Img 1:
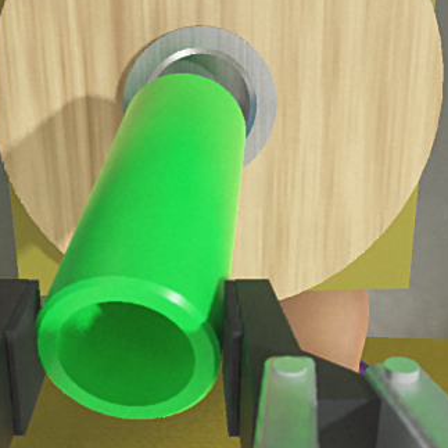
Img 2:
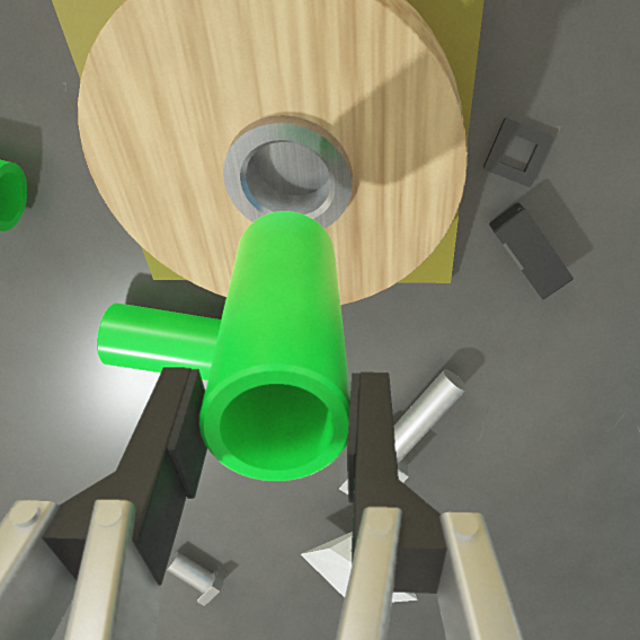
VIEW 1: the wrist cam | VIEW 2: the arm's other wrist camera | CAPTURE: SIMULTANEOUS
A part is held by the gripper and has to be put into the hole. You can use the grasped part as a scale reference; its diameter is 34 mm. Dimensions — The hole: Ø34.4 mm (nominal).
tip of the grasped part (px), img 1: [184, 132]
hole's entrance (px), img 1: [199, 107]
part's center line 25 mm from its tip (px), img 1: [172, 175]
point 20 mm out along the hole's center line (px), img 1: [201, 116]
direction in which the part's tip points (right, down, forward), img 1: [0.13, -0.58, 0.80]
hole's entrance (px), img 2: [287, 183]
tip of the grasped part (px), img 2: [286, 257]
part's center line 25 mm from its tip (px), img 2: [285, 290]
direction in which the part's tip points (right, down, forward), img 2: [-0.10, -0.53, 0.84]
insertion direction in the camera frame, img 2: [0.02, -0.73, 0.68]
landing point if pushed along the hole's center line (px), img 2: [300, 184]
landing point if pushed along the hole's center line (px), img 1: [184, 107]

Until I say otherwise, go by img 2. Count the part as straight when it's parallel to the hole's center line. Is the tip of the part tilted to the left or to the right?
The tip is tilted to the left.

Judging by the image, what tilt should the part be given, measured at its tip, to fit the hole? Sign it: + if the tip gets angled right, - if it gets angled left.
3°

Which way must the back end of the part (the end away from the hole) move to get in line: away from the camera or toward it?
Away from the camera

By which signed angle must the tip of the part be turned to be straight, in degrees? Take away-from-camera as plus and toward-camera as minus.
-16°
